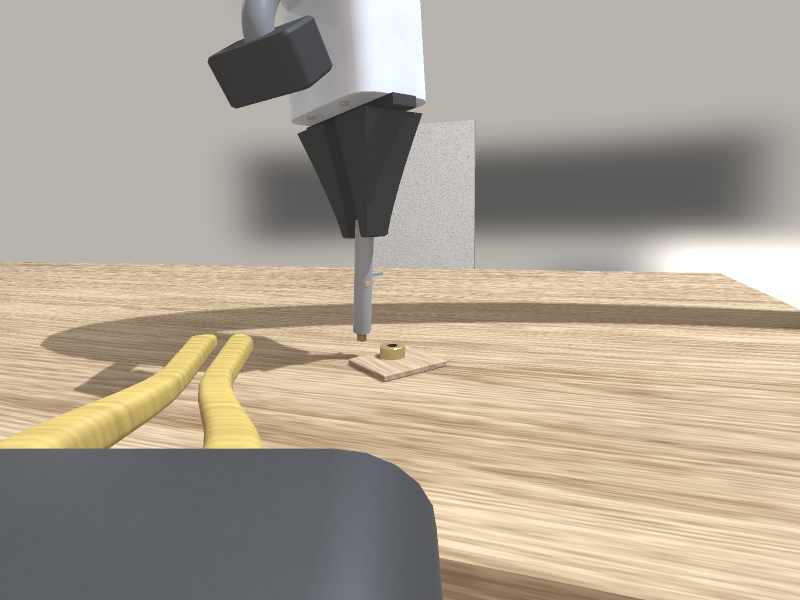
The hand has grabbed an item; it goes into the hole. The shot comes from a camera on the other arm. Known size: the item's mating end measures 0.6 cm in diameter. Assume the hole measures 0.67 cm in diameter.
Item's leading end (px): (361, 340)
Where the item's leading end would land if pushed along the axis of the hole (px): (361, 340)
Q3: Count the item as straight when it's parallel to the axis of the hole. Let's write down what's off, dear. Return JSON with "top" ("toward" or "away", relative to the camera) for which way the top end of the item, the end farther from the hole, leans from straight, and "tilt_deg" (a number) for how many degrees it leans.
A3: {"top": "toward", "tilt_deg": 7}
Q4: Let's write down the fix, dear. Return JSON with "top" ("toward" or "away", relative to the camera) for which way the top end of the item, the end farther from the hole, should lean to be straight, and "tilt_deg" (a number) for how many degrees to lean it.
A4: {"top": "away", "tilt_deg": 7}
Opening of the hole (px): (392, 345)
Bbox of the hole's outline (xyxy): [386, 343, 397, 347]
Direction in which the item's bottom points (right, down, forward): [-0.05, 0.95, 0.30]
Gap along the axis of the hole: 0.6 mm
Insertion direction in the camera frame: [0.02, 0.98, 0.18]
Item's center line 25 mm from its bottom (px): (362, 301)
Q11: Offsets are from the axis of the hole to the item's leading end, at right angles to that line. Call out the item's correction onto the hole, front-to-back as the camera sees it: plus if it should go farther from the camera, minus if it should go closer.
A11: -13.1 mm
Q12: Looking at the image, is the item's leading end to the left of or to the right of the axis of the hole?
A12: Left
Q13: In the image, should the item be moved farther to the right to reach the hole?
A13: Yes
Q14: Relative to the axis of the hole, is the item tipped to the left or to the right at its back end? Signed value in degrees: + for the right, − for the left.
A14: +4
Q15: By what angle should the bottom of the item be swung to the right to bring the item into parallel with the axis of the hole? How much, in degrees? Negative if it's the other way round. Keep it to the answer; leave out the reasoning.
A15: +4
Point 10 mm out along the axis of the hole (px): (391, 329)
